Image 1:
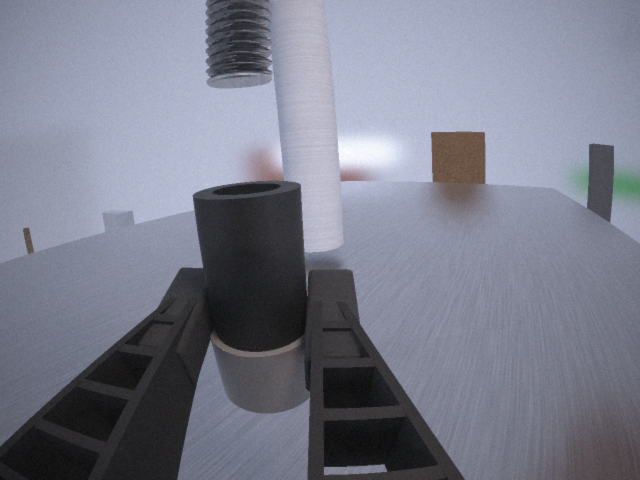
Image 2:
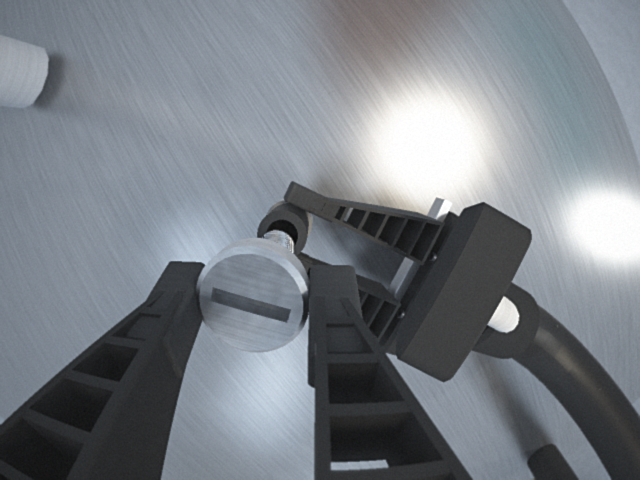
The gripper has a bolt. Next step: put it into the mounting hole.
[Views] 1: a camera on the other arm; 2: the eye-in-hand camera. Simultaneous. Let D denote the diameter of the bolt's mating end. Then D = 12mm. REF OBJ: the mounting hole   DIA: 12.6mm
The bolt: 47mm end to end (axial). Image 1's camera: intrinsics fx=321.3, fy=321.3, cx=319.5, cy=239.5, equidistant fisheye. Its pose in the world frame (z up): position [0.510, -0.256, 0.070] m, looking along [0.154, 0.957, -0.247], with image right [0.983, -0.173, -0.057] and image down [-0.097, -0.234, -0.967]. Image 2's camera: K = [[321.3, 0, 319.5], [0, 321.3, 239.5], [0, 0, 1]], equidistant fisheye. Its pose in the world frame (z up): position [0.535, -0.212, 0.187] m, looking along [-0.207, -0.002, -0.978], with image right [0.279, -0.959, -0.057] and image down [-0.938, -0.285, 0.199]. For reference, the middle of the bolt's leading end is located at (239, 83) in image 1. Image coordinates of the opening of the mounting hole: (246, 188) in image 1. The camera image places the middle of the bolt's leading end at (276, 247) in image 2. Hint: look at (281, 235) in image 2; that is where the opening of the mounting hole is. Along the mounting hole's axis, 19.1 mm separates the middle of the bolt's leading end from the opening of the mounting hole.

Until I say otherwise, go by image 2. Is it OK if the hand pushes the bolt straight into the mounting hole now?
Yes. It's lined up and straight, so slide it straight in.
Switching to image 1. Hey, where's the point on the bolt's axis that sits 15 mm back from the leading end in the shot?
(238, 6)
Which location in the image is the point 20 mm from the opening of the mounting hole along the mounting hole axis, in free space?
(240, 78)
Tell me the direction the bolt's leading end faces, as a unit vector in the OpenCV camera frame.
[0.03, 0.95, 0.32]
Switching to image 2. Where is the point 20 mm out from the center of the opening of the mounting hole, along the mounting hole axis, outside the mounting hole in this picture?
(275, 247)
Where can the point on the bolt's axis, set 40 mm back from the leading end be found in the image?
(256, 291)
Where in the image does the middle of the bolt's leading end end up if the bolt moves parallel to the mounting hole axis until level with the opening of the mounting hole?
(282, 235)
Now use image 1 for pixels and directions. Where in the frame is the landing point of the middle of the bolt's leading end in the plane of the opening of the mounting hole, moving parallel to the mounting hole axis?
(246, 188)
